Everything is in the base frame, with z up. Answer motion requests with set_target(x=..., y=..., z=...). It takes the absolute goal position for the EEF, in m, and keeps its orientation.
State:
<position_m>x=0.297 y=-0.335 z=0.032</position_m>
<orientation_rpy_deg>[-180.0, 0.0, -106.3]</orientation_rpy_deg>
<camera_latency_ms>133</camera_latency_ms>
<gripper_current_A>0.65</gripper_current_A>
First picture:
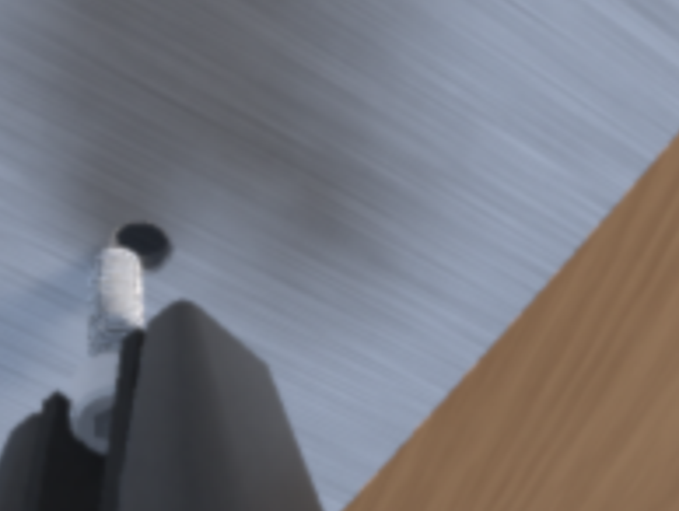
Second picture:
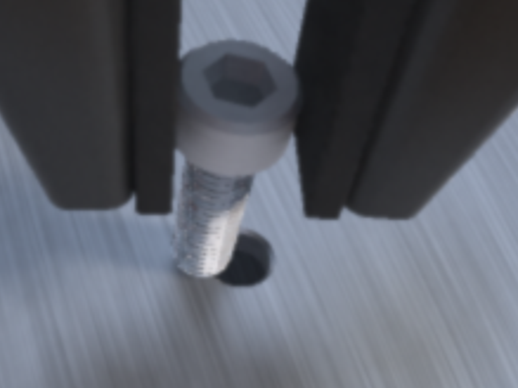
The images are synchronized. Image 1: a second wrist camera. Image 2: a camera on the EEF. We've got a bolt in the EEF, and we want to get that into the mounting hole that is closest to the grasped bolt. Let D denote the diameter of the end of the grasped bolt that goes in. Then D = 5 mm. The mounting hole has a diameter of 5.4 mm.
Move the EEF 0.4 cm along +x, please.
set_target(x=0.301, y=-0.335, z=0.032)
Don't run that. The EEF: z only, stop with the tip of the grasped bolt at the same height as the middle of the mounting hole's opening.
set_target(x=0.297, y=-0.335, z=0.032)
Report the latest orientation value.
[-180.0, 0.0, -106.3]
